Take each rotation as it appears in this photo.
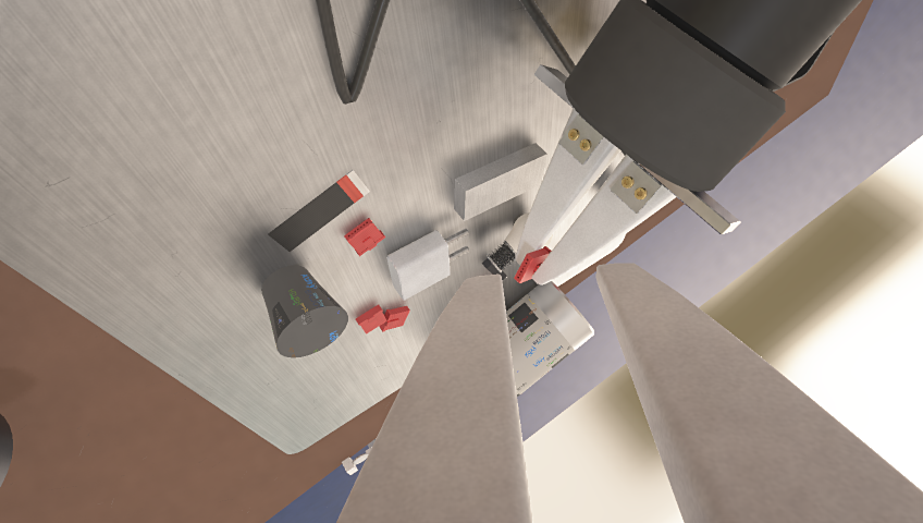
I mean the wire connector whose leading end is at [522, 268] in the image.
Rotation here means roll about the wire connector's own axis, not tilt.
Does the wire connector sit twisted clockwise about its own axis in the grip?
no
